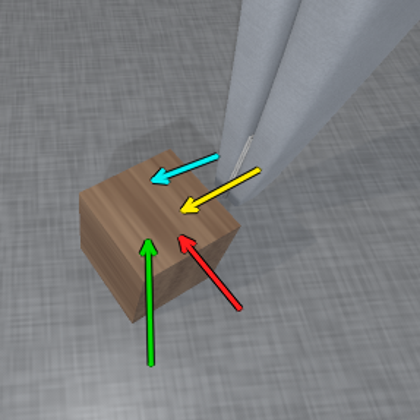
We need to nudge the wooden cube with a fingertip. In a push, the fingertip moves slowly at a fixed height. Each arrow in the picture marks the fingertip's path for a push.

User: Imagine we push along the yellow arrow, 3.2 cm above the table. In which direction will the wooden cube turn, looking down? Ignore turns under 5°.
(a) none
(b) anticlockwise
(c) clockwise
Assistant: a

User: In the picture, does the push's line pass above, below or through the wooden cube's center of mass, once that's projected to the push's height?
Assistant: Through it

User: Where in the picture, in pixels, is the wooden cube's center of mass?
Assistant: [150, 238]
